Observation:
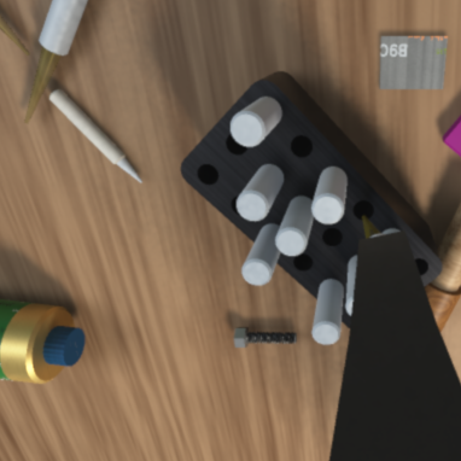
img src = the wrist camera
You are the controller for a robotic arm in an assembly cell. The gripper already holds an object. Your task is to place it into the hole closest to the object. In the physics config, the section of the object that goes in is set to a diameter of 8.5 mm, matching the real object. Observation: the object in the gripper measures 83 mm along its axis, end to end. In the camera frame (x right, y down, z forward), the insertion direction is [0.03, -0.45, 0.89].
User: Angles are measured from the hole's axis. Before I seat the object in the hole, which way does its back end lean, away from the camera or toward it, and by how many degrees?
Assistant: Toward the camera, by 5.5 degrees.
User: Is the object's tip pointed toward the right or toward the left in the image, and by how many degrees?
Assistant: Toward the left, 7.4°
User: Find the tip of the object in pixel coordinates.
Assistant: (364, 217)
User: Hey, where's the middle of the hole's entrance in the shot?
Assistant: (363, 210)
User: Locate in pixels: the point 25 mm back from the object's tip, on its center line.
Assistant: (372, 234)
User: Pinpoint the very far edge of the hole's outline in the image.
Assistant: (363, 220)
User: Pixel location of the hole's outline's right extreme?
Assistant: (374, 210)
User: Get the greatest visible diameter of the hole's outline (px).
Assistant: 21 px
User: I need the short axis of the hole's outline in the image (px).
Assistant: 20 px
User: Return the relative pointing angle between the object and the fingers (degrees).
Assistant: 11.2°
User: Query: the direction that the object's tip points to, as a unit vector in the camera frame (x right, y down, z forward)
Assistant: [-0.10, -0.36, 0.93]
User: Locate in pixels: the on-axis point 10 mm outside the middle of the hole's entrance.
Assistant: (363, 218)
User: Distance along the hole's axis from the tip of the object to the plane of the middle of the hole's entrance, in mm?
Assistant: 9.0 mm
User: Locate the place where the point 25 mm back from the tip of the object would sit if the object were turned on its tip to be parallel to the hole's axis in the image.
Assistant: (364, 239)
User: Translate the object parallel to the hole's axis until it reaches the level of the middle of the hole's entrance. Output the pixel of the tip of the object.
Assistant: (363, 210)
